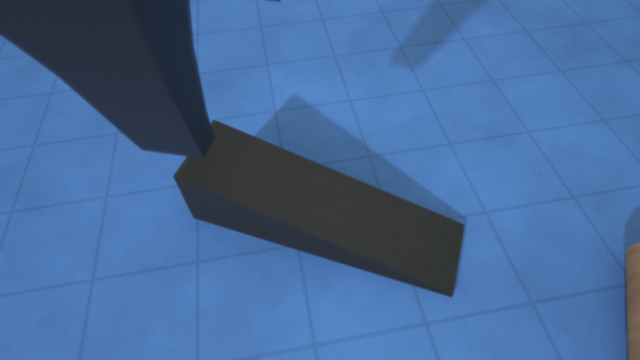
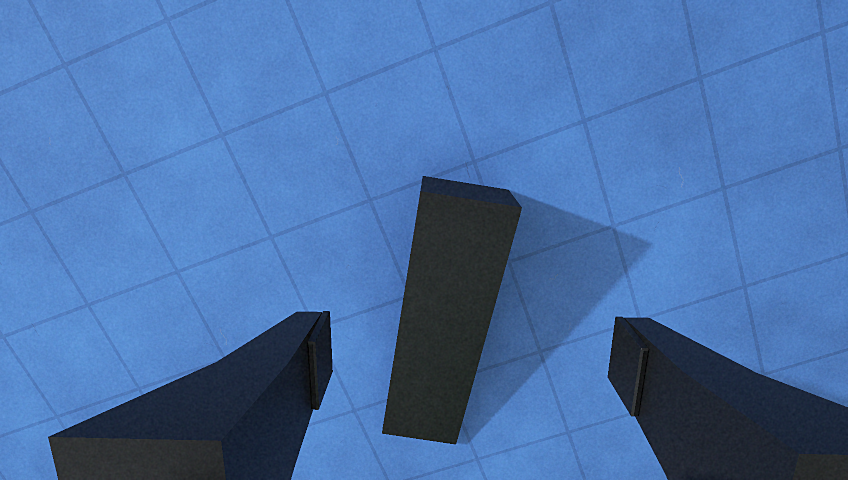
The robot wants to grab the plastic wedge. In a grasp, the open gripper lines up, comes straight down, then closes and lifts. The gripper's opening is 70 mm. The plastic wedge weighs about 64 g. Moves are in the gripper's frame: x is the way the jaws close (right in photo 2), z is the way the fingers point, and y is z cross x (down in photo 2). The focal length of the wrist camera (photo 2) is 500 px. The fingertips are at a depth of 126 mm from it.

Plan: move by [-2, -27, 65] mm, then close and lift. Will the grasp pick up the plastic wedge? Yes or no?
Yes

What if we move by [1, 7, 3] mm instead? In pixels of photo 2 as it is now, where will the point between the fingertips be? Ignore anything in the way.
[471, 363]

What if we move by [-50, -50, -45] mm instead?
[142, 171]

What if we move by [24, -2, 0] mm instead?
[568, 337]
